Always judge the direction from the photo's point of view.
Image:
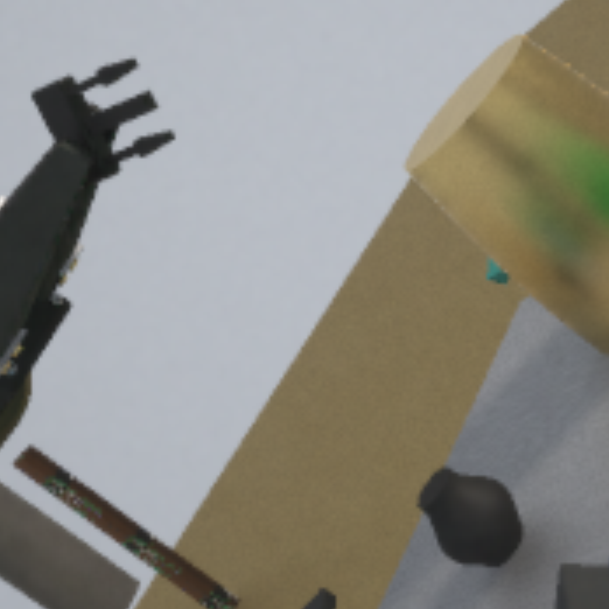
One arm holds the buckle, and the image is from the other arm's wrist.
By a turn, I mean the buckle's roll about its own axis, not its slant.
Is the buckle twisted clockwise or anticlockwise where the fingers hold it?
clockwise
